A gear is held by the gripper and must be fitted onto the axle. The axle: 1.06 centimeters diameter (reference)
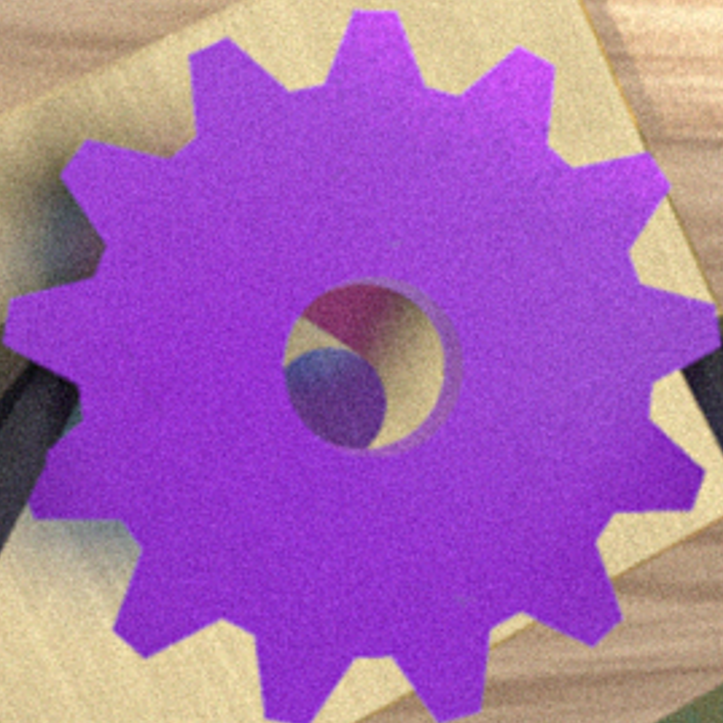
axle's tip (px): (328, 406)
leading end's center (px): (362, 365)
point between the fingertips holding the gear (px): (387, 333)
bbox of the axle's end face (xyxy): [269, 347, 386, 464]
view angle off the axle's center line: 11°
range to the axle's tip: 11.9 cm
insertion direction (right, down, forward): [-0.19, -0.06, 0.98]
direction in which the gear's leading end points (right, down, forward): [-0.13, 0.05, 0.99]

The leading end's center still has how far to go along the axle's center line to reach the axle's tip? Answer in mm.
Hard to tell from nearly end-on: probably 5 to 18 mm. A side view would settle it.
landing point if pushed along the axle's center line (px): (338, 348)

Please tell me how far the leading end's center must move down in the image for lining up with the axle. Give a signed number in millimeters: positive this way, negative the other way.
5.1

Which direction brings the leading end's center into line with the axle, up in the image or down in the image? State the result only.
down

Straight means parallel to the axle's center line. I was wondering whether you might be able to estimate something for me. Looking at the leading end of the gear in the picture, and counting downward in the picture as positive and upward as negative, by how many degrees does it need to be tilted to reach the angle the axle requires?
-6°

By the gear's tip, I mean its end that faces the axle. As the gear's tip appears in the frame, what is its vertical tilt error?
Tip tilted down

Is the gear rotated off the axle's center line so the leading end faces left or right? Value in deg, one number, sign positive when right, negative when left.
4

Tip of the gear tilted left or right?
Right
